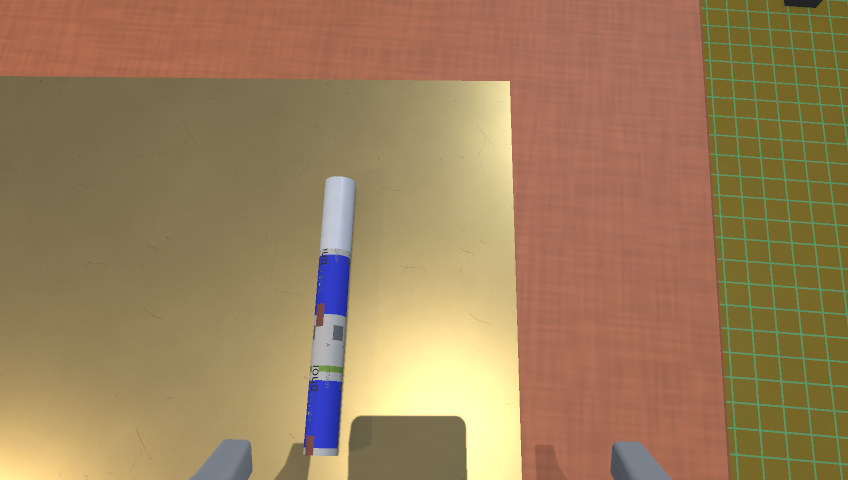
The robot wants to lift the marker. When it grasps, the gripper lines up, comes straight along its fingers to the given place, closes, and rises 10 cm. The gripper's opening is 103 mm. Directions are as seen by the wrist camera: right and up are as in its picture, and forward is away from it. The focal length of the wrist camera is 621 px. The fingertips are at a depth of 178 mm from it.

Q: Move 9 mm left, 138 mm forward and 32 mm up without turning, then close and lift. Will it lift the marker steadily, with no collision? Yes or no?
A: Yes

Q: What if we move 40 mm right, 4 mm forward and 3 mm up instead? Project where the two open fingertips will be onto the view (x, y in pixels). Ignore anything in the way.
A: (390, 443) and (742, 445)

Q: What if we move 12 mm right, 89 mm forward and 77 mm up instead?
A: (335, 205) and (575, 205)
